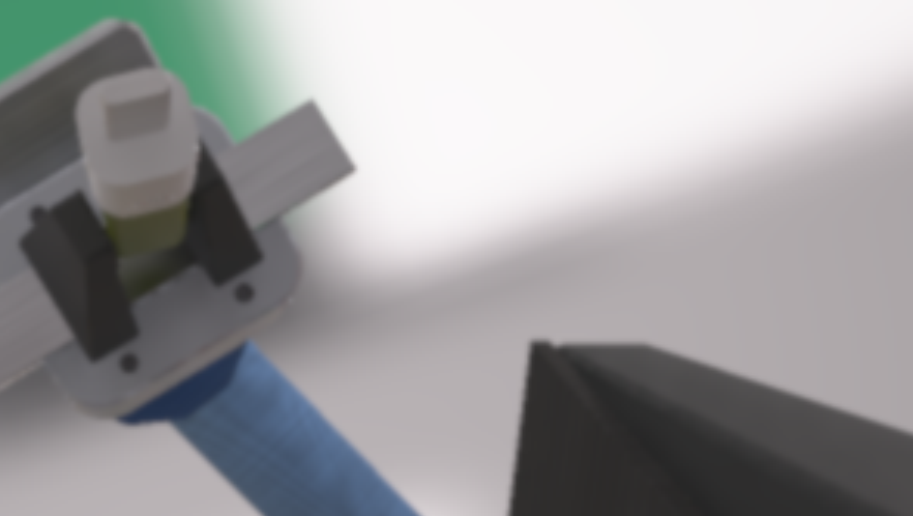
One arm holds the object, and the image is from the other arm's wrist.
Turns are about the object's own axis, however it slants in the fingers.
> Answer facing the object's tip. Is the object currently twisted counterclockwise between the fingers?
No
